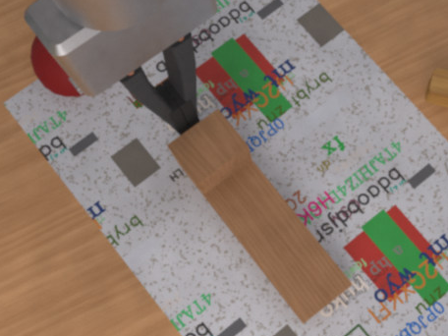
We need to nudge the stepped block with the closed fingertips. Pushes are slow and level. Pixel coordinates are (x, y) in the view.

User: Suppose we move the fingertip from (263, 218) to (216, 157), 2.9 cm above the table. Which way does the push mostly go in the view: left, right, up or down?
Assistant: up

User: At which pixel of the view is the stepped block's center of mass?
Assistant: (246, 200)

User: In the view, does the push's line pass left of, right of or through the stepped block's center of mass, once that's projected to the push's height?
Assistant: Through it

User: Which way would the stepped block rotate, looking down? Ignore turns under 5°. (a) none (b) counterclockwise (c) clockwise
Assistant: a
